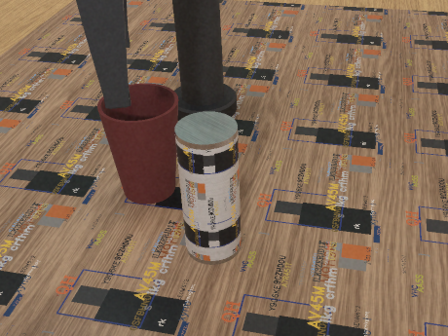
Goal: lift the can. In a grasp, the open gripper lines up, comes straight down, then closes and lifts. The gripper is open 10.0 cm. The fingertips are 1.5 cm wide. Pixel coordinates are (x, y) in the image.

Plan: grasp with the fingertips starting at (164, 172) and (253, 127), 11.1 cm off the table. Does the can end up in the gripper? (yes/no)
yes
